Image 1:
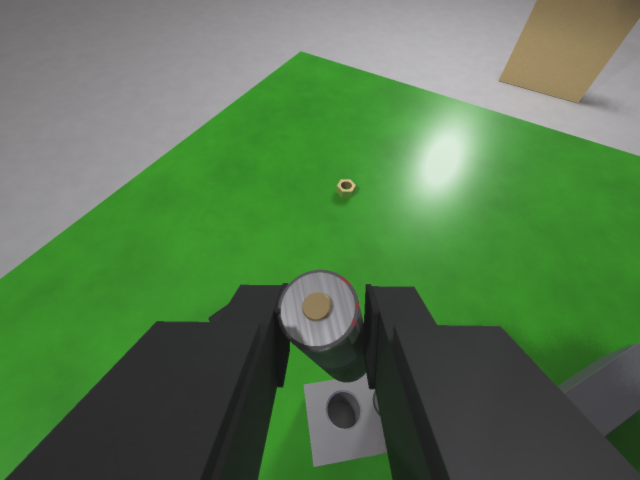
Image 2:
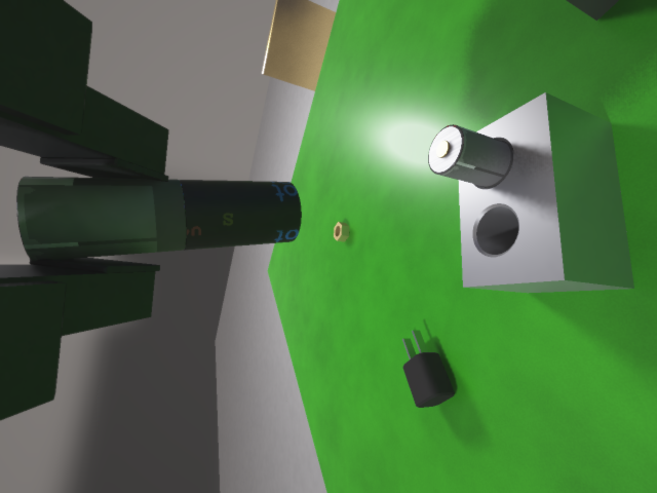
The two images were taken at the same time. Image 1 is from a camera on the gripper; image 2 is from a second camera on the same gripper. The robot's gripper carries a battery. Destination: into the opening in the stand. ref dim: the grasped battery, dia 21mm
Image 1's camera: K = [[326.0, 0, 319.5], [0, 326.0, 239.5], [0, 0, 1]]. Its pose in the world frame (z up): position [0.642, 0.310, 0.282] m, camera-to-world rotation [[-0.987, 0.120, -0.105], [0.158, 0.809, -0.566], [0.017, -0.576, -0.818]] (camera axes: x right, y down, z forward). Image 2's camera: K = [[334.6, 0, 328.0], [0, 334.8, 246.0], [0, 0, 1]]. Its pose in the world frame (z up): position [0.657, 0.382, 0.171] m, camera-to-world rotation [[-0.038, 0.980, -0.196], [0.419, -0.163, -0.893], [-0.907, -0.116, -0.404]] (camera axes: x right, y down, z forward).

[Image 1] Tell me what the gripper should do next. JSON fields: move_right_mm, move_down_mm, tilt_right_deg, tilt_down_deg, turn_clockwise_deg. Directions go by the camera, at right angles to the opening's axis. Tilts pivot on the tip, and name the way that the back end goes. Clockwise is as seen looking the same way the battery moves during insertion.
{"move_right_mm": 5.6, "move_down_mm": 8.4, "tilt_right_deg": 11, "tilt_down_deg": -6, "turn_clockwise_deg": 0}
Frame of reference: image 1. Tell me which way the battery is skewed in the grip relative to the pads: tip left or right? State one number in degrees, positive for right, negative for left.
9
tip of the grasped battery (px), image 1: (346, 356)
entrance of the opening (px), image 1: (343, 409)
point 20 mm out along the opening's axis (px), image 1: (346, 404)
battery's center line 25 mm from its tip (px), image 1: (339, 344)
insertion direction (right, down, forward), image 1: [-0.02, 0.58, 0.82]
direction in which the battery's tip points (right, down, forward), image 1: [0.17, 0.48, 0.86]
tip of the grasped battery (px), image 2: (289, 212)
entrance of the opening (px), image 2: (494, 230)
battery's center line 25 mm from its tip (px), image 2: (216, 214)
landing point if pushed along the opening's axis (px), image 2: (477, 243)
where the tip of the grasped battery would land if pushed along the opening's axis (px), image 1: (335, 395)
